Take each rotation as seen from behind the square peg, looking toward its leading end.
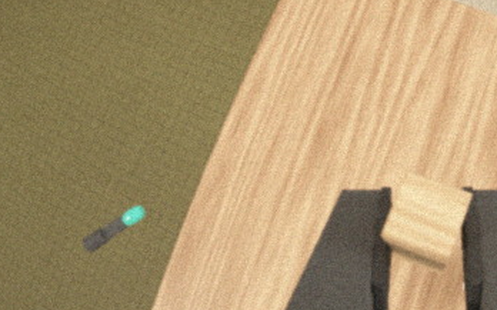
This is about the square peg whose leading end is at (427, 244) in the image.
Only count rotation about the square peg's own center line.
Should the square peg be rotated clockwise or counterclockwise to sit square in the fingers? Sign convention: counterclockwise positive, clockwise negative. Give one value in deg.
+20
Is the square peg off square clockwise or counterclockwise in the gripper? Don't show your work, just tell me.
Clockwise
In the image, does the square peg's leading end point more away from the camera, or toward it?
Away
